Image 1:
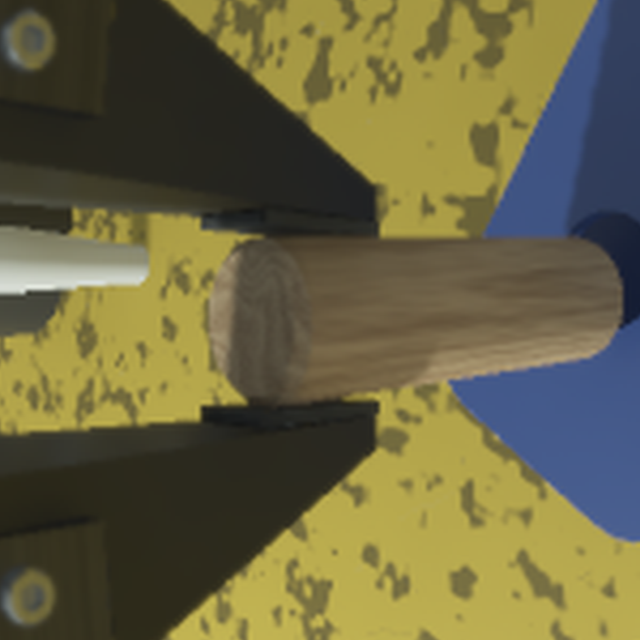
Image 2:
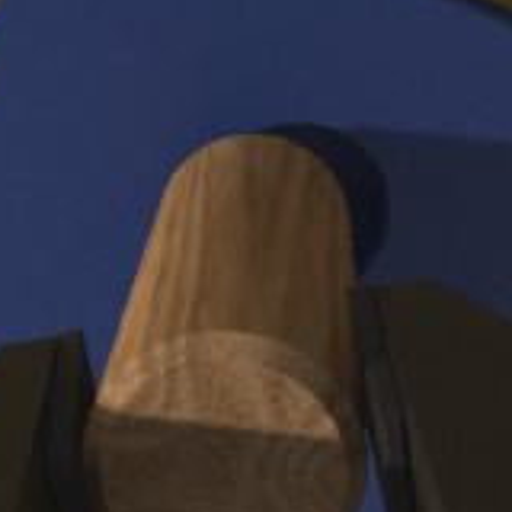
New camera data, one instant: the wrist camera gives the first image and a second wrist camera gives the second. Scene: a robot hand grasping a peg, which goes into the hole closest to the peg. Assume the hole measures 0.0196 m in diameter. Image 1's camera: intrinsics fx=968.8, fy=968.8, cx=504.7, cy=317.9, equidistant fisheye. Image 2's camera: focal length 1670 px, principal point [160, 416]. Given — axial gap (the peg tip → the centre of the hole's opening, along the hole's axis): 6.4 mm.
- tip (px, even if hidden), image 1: [576, 297]
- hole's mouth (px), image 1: [606, 270]
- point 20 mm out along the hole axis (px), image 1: [532, 265]
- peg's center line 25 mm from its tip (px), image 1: [472, 305]
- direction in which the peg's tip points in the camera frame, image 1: [0.64, -0.06, 0.77]
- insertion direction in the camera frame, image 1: [0.63, 0.00, 0.78]
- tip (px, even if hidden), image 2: [253, 225]
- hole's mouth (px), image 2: [297, 215]
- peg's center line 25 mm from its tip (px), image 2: [244, 301]
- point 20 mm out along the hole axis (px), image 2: [308, 270]
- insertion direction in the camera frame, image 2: [0.02, -0.37, 0.93]
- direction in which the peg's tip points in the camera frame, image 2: [0.08, -0.37, 0.93]
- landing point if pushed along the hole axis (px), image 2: [251, 208]
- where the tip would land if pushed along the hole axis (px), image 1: [599, 298]
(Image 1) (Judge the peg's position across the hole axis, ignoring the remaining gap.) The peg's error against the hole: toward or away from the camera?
Away
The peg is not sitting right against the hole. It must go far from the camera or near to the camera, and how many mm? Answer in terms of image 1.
Near to the camera, by 1.2 mm.
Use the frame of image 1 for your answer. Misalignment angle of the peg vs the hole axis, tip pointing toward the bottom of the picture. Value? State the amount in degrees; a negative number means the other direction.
-4
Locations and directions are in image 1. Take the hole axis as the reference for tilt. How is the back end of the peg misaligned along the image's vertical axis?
Tilted down
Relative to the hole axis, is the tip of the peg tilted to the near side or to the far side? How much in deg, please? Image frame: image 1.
0°
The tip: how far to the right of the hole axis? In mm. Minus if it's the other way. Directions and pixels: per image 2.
-4.6
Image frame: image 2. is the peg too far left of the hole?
yes
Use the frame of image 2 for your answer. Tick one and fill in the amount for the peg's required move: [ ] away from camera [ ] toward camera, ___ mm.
Away from camera, 1.5 mm
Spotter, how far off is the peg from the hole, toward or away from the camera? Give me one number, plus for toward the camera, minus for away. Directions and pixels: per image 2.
+1.5 mm
